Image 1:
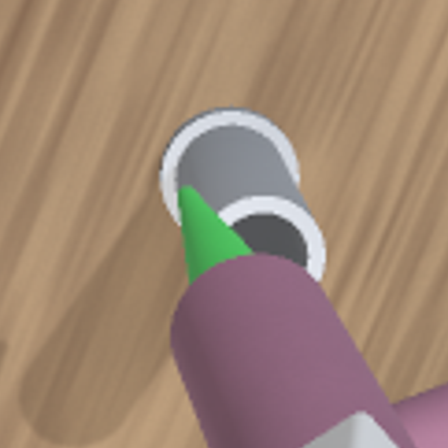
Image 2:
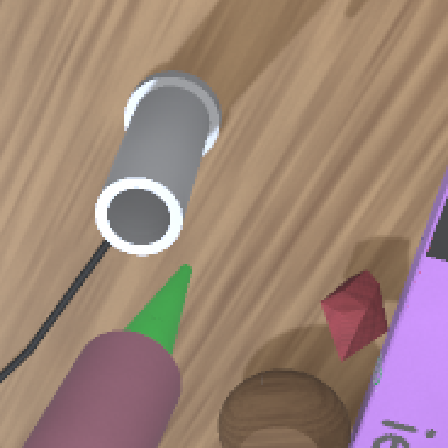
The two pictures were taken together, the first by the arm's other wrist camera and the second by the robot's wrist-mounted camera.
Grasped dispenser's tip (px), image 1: (185, 194)
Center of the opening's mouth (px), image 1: (261, 257)
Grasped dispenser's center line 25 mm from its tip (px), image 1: (220, 266)
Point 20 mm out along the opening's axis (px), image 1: (279, 303)
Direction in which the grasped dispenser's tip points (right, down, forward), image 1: [-0.29, -0.31, 0.90]
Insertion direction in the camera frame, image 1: [-0.21, -0.22, 0.95]
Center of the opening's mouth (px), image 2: (138, 216)
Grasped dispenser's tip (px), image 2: (186, 269)
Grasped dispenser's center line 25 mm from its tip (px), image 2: (155, 328)
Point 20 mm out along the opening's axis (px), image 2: (120, 270)
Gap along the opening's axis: 1.9 mm
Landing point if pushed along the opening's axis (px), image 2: (187, 264)
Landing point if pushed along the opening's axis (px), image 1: (184, 191)

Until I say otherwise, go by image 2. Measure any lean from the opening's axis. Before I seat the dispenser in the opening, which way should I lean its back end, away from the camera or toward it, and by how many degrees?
Away from the camera, by 4 degrees.

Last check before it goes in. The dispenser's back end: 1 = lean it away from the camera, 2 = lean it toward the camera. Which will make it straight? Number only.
1

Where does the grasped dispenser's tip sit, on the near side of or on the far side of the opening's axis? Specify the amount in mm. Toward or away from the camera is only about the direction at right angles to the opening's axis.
7.0 mm to the far side

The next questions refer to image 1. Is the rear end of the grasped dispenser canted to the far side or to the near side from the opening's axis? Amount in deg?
7° to the far side

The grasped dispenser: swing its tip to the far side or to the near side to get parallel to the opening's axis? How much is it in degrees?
7° to the far side
